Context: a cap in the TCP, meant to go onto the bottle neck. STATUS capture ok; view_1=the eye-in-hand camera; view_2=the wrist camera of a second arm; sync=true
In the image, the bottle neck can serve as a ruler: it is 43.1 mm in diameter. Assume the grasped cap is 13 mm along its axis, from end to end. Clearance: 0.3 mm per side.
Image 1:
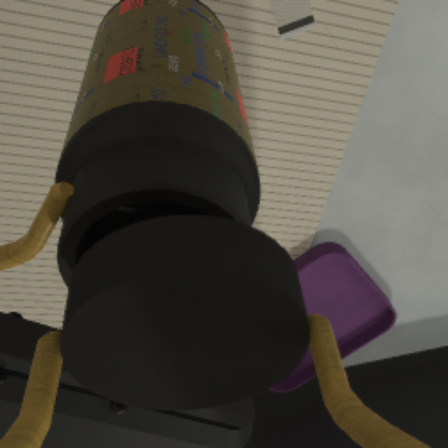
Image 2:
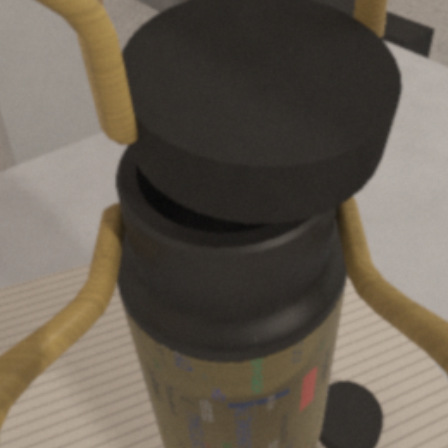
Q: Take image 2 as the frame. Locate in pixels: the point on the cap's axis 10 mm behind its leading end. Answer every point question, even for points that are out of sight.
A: (261, 78)

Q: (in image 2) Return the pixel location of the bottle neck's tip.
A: (229, 160)

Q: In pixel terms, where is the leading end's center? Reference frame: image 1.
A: (187, 295)

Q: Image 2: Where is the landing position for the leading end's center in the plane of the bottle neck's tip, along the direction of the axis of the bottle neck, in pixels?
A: (258, 152)

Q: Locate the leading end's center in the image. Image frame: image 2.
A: (258, 119)

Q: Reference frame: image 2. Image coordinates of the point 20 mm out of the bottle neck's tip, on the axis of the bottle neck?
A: (225, 74)

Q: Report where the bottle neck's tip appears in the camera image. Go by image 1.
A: (158, 265)

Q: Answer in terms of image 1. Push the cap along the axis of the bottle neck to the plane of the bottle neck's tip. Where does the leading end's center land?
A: (186, 268)

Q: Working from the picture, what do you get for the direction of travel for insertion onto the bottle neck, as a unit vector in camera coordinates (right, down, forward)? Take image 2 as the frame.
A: [-0.02, 0.78, 0.63]

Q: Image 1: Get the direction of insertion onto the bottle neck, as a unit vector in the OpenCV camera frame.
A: [-0.11, -0.62, 0.78]

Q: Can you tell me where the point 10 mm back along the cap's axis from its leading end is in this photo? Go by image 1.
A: (188, 335)

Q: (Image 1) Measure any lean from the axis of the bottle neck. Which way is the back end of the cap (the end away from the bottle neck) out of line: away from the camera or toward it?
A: Away from the camera

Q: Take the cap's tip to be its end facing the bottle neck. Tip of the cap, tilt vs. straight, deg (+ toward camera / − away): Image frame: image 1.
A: 5.2°

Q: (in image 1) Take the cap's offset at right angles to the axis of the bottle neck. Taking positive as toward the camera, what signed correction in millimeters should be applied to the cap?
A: +1.0 mm

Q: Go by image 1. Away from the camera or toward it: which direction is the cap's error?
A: Away from the camera.

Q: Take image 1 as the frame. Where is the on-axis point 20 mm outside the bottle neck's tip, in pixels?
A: (156, 337)

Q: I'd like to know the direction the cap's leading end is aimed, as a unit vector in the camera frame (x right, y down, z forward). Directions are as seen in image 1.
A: [-0.11, -0.69, 0.72]
